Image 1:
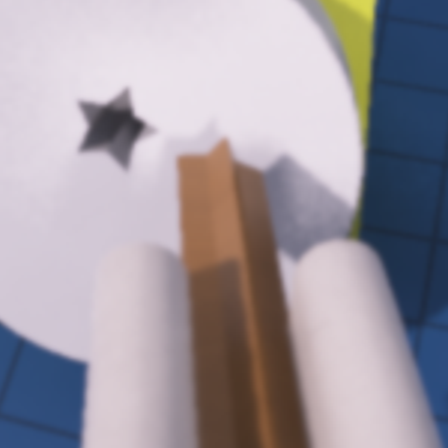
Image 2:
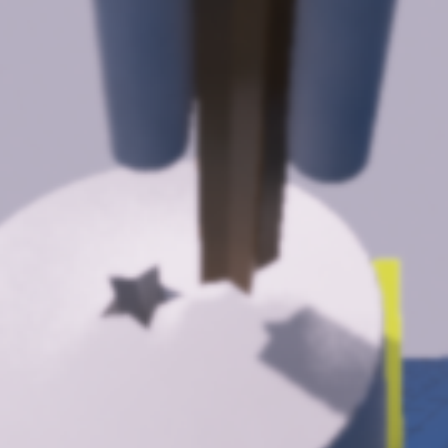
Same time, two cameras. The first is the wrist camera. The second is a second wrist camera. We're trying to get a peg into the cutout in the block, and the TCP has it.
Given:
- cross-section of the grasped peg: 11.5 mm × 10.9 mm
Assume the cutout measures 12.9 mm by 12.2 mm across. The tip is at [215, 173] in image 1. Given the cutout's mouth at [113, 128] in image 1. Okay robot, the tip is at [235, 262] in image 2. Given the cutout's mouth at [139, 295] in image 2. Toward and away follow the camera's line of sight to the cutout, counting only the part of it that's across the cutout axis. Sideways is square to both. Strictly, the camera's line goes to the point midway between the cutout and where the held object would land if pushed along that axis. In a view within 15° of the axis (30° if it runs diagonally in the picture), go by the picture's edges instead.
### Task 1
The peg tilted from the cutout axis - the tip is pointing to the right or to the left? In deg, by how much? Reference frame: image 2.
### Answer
5 degrees left

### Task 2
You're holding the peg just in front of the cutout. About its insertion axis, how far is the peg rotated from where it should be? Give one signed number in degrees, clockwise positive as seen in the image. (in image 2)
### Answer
-6°

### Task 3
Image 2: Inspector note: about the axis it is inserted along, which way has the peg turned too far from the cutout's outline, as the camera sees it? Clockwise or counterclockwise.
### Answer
counterclockwise

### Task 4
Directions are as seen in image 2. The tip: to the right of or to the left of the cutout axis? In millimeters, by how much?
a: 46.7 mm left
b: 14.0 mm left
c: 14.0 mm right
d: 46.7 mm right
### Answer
c

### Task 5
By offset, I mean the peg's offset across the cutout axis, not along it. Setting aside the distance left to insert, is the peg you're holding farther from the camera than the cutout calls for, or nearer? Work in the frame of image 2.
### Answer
Nearer

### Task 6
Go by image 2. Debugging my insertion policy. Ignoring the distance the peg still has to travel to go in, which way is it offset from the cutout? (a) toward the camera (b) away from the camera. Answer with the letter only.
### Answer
a

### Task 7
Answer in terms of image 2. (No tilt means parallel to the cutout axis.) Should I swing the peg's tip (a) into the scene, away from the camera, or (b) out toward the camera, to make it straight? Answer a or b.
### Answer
b

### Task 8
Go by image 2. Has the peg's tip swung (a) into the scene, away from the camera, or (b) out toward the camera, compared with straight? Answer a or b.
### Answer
a
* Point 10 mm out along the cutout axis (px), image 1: [100, 149]
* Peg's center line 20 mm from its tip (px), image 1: [225, 258]
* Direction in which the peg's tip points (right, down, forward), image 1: [0.00, -0.39, 0.92]
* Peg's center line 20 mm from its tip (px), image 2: [237, 178]
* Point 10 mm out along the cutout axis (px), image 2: [126, 249]
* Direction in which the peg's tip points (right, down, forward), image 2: [0.00, 0.57, 0.82]
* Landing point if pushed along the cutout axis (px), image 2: [243, 307]
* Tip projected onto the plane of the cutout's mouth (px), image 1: [221, 152]
